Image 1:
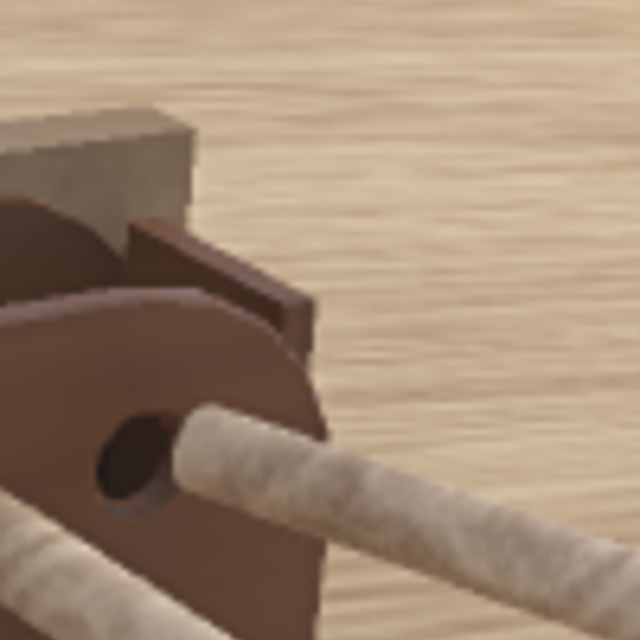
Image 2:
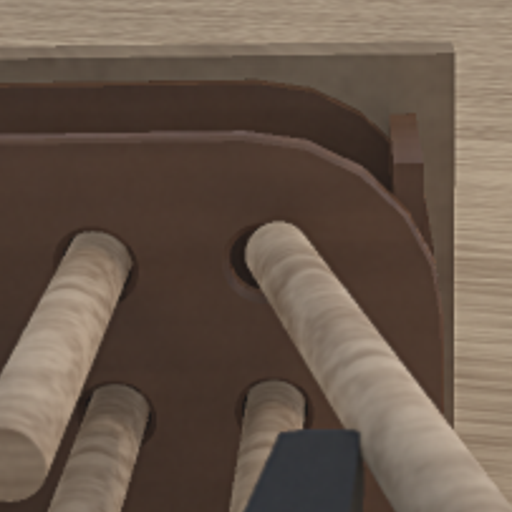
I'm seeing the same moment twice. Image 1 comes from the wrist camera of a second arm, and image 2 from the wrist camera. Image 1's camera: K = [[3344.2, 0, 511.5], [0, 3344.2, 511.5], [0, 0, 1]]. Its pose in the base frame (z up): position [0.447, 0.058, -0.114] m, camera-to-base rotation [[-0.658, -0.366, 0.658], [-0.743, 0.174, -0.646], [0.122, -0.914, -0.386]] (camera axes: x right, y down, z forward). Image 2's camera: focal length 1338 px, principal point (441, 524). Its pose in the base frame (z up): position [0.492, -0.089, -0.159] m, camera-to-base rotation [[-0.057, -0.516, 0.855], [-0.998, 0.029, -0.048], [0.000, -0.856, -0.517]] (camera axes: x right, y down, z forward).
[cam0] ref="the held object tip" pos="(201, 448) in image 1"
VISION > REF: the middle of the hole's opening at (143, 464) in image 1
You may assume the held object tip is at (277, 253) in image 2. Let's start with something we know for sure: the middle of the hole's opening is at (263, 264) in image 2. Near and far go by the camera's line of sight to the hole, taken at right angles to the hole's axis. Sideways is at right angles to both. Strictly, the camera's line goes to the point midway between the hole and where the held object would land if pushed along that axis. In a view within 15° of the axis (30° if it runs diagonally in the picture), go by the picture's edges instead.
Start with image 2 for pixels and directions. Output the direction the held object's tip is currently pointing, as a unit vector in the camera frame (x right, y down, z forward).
[-0.30, -0.47, 0.83]
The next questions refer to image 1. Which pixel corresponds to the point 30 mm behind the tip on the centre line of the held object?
(553, 571)
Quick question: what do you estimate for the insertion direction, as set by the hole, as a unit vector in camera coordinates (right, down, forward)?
[-0.66, -0.37, 0.66]
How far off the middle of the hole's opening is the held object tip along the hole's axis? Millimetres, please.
4.2 mm
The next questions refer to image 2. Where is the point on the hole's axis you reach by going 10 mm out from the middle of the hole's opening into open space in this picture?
(257, 300)
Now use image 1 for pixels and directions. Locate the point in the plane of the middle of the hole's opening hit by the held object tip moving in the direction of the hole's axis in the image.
(166, 427)
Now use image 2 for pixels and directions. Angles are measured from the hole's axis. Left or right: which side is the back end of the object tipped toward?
Right
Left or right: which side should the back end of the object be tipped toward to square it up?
Left
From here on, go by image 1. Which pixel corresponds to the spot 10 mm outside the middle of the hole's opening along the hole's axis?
(227, 515)
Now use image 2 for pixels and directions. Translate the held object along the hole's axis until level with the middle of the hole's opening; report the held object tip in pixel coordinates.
(279, 239)
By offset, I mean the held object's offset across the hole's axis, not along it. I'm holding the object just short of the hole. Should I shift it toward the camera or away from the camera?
I should shift it away from the camera.
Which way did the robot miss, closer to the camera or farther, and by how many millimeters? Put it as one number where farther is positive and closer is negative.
-2.9 mm
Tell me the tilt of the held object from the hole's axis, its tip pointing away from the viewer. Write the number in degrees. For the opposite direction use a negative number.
5
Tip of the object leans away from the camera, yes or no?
Yes
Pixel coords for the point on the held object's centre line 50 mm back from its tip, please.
(427, 473)
